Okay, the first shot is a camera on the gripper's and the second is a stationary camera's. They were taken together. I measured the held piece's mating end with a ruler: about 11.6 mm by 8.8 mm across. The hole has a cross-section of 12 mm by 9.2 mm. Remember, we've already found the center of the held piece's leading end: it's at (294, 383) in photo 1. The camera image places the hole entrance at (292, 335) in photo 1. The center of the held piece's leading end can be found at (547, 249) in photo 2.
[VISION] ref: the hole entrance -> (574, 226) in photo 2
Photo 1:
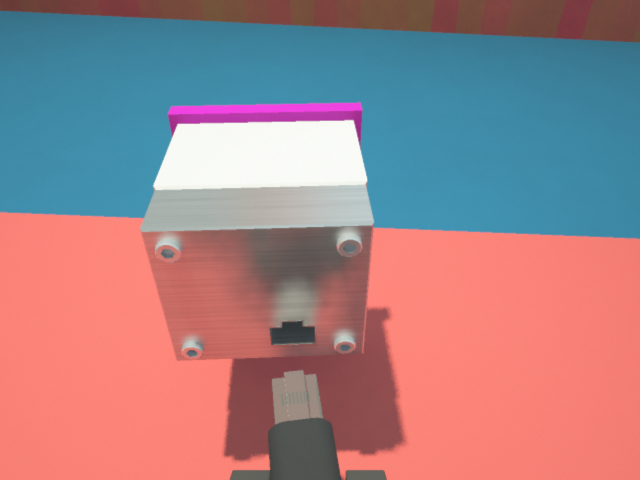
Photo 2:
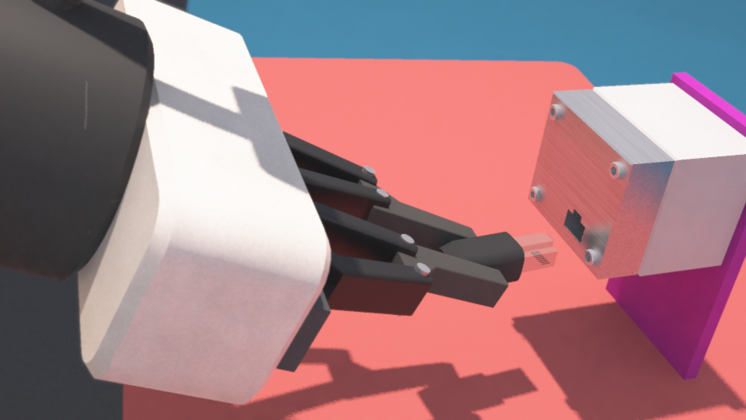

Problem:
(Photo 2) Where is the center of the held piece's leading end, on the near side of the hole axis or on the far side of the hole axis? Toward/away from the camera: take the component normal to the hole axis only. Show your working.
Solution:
Photo 2: tip at (547, 249), hole at (574, 226)
Photo 1: tip at (294, 383), hole at (292, 335)
Let g be the gap along the axis, d the offset away from photo 2's camera, and s the offset downward in photo 2
s ≈ 7.0 mm
In photo 2 it looks 10.3 mm out along the axis: 0.85 g + 0.53 d - 0.01 s = 10.3
In photo 1 it looks 0.3 mm across the axis (right is positive): -0.77 d + 0.64 s = 0.3
Solving: g = 8.8 mm, d = 5.4 mm
Answer: far side
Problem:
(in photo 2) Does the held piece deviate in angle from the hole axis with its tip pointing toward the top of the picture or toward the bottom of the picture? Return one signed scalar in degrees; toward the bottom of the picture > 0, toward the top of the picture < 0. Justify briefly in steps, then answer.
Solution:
Tip at (547, 249)
20 mm back along its center line: (499, 258)
If it were straight, that would be at (497, 255)
The difference has a component of 3.3 px toward the bottom of the picture
At about 2.89 px/mm, that's 3.3 / 2.89 = 1.1 mm
Its rear end leans asin(1.1 / 20) = 3° that way, so its tip points toward the top of the picture
Answer: -3
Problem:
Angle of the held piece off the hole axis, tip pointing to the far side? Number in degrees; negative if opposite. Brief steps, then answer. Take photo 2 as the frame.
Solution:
If it were straight, the held piece would be seen about 60° from end-on
It's seen about 56° from end-on
Its rear end leans 60 - 56 = 4° to the near side, so its tip points to the far side
Answer: 4
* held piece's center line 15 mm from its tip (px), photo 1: (300, 435)
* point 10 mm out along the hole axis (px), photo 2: (549, 228)
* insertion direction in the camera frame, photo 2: [0.94, -0.09, 0.33]
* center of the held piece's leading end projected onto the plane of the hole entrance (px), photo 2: (568, 246)
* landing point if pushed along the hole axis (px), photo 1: (294, 356)
